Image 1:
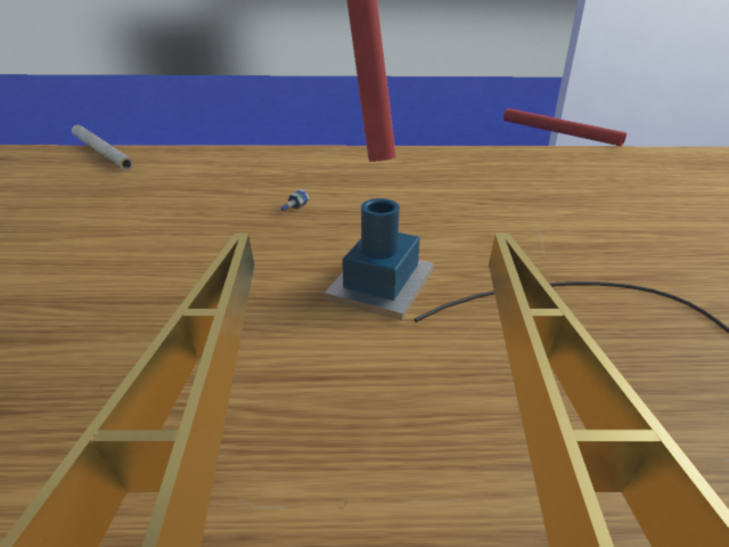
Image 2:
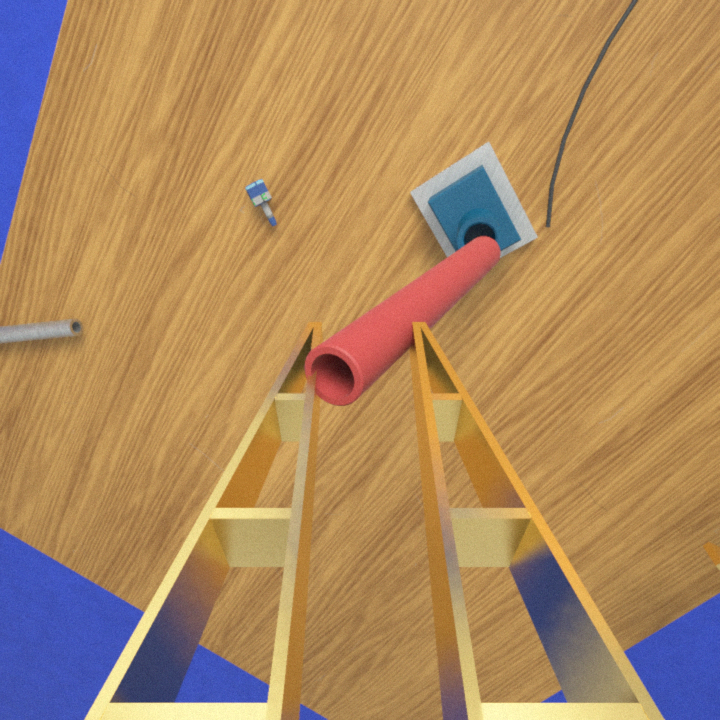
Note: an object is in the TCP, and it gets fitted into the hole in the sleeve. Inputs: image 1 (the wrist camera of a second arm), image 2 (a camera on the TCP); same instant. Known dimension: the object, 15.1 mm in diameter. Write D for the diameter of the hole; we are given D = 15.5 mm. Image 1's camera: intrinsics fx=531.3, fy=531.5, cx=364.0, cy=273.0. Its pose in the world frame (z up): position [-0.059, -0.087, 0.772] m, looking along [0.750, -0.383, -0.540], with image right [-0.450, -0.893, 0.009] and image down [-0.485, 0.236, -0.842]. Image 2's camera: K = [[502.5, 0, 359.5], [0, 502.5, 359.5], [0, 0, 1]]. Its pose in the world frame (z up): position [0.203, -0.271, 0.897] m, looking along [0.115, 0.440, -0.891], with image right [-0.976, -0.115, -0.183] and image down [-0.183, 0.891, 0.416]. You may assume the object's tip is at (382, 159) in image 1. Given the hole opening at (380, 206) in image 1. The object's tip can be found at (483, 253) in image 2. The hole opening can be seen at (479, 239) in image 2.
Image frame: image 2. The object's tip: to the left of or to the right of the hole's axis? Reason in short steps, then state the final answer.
Tip at (483, 253), hole at (479, 239)
Gap along the axis ≈ 28.7 mm
Pushed straight in, it lands at (481, 240)
Its miss has a component of 1.6 px to the right
Scale that way ≈ 2.07 px/mm
Offset = 1.6 / 2.07 = 0.8 mm
=> right
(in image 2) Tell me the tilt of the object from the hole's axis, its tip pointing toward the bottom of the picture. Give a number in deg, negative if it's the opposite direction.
0
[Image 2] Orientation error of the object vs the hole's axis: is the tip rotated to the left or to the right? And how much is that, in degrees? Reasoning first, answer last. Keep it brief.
Tip at (483, 253)
50 mm back along its center line: (449, 281)
If it were straight, that would be at (488, 285)
The difference has a component of 39.2 px to the left
At about 2.84 px/mm, that's 39.2 / 2.84 = 13.8 mm
Its back end leans asin(13.8 / 50) = 16° that way, so its tip points to the right
=> right, 16 degrees
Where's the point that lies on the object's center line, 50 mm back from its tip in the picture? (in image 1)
(369, 61)
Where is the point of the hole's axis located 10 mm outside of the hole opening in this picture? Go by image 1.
(380, 190)
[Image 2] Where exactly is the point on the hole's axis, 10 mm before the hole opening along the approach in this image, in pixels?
(480, 244)
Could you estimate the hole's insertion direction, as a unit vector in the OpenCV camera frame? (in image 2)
[0.18, -0.42, 0.89]
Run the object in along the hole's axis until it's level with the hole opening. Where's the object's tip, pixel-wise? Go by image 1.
(380, 206)
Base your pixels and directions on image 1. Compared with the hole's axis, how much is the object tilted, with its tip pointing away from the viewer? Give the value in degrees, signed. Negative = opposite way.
-13
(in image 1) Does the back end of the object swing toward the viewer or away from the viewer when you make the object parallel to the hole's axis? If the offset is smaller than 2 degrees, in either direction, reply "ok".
toward
